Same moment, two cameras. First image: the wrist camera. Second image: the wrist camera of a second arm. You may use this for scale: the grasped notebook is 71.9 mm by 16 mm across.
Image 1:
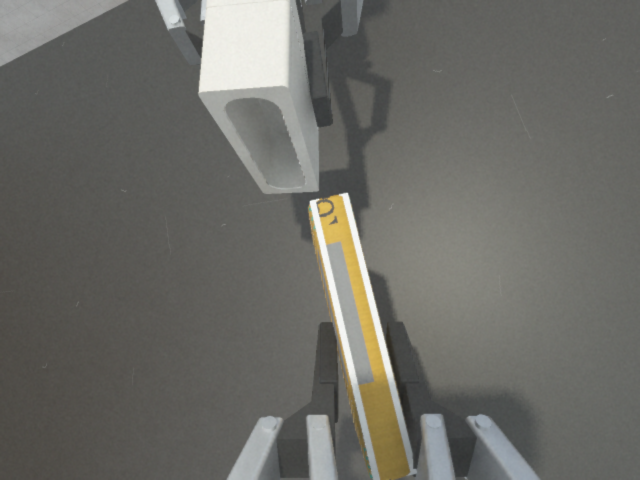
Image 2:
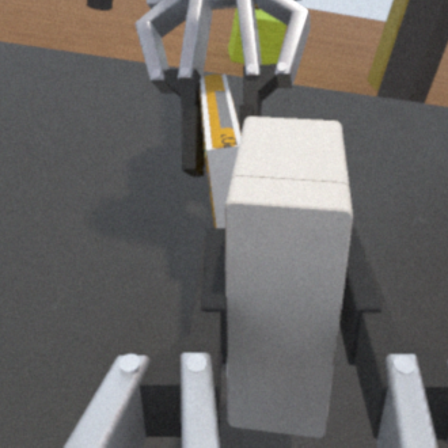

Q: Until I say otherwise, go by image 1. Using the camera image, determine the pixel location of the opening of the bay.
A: x=272, y=153
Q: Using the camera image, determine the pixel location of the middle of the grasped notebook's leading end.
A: x=327, y=221
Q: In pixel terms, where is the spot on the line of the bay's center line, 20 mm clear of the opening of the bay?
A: x=271, y=197
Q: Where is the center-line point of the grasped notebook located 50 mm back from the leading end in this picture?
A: x=354, y=332
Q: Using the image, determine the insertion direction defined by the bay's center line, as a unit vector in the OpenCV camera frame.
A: [-0.01, -0.97, 0.26]
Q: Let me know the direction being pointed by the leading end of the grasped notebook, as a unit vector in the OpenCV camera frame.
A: [-0.22, -0.96, 0.19]
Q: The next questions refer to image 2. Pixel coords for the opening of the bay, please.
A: x=286, y=230
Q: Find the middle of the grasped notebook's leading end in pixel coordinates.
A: x=233, y=225
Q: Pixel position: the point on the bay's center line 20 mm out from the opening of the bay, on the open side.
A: x=288, y=196
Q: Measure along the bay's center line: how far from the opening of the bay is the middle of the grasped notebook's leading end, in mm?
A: 25 mm
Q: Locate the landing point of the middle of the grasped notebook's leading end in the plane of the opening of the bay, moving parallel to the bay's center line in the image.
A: x=225, y=267
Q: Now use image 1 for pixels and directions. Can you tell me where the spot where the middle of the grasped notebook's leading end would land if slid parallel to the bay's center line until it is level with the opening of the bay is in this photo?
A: x=327, y=170
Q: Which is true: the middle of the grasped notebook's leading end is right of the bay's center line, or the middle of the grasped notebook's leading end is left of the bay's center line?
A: right
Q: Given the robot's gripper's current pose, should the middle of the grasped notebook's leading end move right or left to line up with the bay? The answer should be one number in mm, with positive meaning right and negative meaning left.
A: -24
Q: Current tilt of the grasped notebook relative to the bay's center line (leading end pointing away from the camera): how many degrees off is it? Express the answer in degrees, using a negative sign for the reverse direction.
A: -3
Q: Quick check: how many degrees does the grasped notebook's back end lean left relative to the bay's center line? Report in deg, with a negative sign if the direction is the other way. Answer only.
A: -13
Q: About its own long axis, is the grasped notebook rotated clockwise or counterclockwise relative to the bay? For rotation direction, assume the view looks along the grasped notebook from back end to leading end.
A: clockwise
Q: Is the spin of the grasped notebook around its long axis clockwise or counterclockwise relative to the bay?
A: clockwise
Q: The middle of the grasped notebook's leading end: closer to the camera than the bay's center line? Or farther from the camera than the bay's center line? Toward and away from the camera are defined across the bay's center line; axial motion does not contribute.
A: farther
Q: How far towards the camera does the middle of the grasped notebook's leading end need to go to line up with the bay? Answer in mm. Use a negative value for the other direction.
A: +15
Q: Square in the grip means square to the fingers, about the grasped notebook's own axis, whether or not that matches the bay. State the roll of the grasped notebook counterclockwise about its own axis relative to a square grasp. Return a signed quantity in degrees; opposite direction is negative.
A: 0
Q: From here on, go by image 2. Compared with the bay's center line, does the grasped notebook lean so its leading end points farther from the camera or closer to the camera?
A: closer
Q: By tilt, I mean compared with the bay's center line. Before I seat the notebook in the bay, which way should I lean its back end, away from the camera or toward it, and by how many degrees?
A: Toward the camera, by 6 degrees.
